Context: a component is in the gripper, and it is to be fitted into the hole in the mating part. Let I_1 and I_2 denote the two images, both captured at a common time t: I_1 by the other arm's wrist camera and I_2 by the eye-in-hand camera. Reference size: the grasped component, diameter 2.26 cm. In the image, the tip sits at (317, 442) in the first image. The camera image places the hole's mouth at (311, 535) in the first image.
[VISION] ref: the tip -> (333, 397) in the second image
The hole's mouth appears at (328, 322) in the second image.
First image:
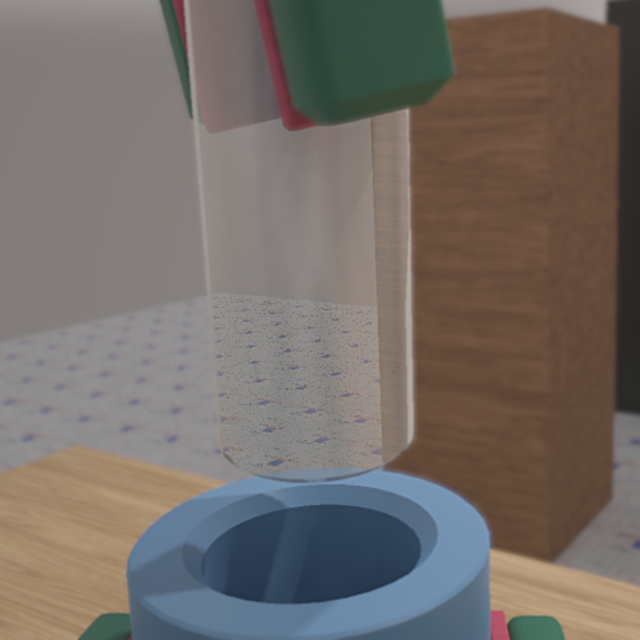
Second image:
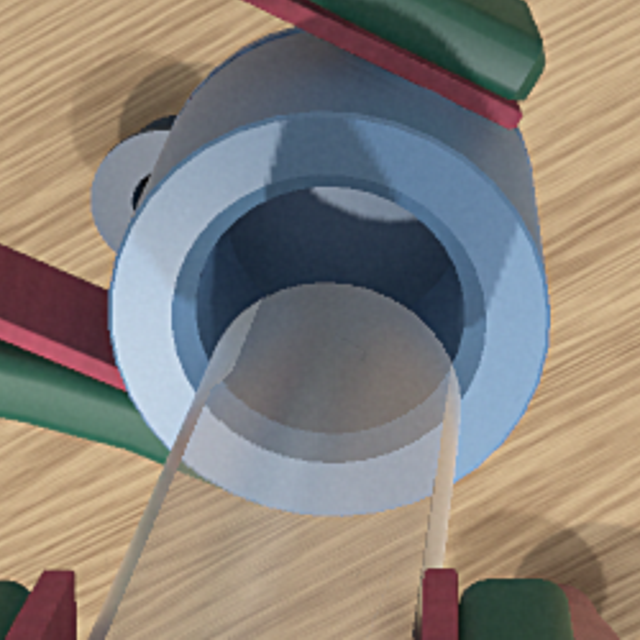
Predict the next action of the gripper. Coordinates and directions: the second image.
Tilt the component's rear end 4.1 degrees to the right, pivoting on its tip. Shift the component 1.4 mm to the left and 1.5 mm nearer to the camera. Then push it straight in.
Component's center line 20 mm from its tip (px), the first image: (309, 276)
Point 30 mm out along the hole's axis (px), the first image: (298, 284)
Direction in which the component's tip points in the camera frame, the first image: [0.02, 0.97, 0.25]
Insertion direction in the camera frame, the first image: [0.03, 0.98, 0.18]
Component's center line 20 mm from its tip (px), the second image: (299, 523)
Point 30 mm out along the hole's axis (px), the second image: (302, 502)
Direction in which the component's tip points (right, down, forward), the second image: [0.09, -0.23, 0.97]
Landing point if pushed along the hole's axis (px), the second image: (341, 339)
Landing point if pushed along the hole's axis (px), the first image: (321, 528)
